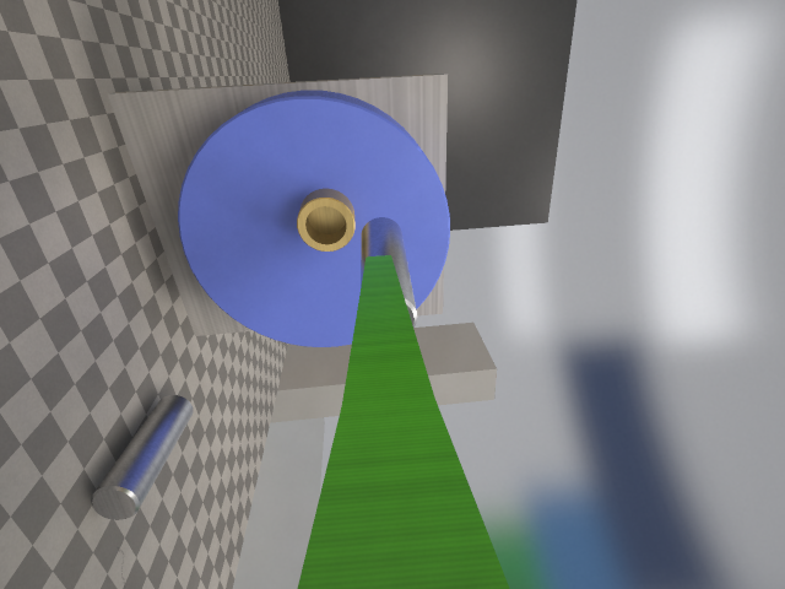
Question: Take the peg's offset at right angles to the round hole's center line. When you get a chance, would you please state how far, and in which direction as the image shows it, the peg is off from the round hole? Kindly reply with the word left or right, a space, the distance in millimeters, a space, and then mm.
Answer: right 18.5 mm
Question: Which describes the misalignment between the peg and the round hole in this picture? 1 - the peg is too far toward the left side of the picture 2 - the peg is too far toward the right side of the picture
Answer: 2
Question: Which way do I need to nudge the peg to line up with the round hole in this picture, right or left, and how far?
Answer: Left, 18.5 mm
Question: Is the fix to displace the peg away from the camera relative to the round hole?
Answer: Yes
